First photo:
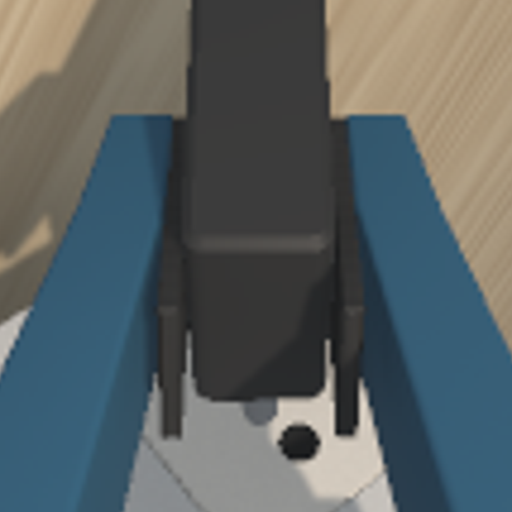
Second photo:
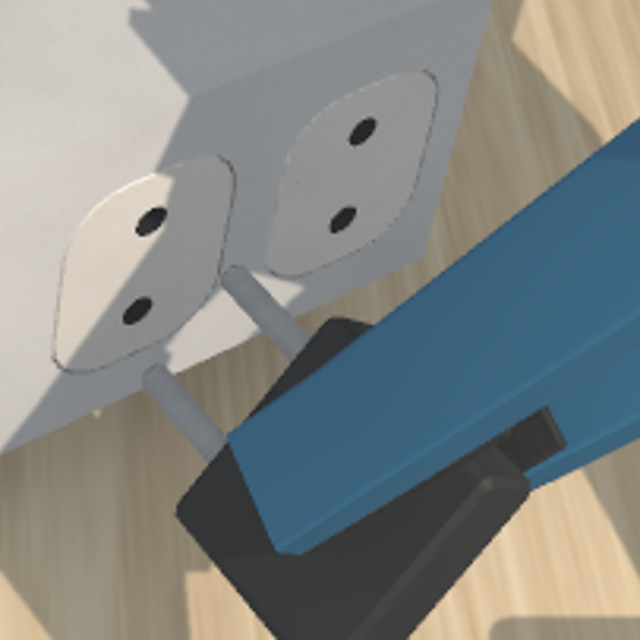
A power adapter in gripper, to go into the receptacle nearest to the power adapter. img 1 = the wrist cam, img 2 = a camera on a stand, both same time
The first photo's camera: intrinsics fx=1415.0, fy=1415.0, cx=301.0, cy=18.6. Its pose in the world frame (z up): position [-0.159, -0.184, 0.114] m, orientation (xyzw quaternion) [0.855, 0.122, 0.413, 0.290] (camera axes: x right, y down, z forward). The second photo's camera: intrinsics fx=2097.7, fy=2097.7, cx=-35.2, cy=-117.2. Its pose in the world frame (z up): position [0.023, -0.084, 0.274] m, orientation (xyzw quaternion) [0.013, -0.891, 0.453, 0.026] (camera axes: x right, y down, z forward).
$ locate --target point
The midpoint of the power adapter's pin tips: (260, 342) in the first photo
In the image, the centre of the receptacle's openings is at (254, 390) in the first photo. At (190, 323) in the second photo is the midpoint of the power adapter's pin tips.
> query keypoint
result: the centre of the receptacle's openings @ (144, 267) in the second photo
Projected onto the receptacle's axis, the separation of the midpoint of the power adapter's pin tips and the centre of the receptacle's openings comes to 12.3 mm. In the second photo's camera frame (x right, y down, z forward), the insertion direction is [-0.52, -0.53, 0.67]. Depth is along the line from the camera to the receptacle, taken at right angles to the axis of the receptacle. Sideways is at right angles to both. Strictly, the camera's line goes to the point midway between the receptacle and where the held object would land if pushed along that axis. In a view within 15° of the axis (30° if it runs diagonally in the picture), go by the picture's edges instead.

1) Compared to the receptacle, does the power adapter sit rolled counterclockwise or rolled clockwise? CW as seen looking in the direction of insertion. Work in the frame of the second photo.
clockwise
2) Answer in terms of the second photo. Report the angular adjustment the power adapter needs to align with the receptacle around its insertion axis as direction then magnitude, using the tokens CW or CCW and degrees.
CCW 38.4
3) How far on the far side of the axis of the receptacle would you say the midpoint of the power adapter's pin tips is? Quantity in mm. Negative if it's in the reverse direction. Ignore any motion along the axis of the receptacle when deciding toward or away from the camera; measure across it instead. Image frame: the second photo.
0
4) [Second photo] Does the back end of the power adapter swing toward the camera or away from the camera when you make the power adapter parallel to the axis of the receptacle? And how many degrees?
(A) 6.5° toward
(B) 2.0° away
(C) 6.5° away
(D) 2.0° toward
D
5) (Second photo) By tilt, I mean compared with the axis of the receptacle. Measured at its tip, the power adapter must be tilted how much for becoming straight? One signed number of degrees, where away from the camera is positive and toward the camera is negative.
+2.0°
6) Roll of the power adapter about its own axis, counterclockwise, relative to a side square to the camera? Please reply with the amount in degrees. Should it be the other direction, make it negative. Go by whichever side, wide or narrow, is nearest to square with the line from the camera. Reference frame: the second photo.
18.7
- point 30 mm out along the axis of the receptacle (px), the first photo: (260, 271)
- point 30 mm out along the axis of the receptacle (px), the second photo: (270, 407)
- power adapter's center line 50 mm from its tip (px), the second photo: (426, 587)
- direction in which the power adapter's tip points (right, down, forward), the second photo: [-0.54, -0.55, 0.64]
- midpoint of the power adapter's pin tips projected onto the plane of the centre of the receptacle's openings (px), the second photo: (141, 268)
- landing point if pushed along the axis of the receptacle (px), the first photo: (257, 388)
